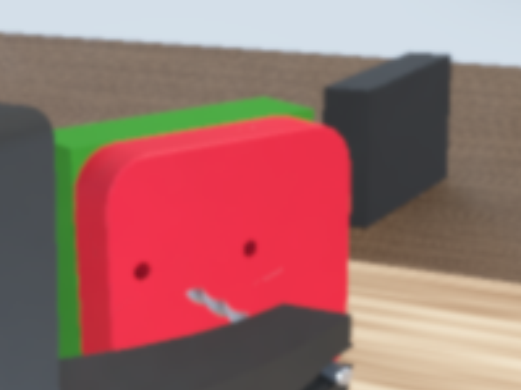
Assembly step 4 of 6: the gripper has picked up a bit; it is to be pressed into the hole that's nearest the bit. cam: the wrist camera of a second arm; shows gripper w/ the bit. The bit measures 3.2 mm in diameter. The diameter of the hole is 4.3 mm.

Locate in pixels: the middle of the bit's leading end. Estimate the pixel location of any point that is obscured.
(193, 292)

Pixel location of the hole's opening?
(142, 271)

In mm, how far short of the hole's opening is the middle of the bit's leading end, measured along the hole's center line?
18.2 mm

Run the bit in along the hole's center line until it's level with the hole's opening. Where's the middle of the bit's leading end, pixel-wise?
(147, 270)

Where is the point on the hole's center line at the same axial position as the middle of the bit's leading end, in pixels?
(188, 293)

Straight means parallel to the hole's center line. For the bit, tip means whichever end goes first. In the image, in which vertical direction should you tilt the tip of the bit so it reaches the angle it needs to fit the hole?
Down

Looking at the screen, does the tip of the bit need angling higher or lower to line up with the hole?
Lower

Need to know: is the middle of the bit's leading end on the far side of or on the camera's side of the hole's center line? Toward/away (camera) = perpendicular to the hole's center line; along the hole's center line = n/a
far side

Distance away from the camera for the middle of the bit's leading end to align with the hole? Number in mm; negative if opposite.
-1.0
